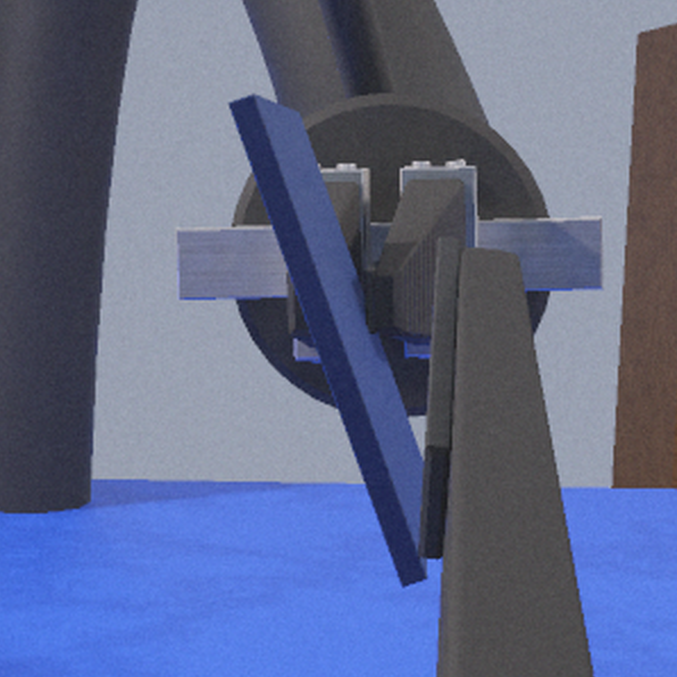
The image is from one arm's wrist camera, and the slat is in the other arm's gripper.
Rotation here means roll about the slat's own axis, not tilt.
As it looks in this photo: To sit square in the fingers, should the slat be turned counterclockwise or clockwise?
Clockwise
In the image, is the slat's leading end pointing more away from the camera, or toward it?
Toward
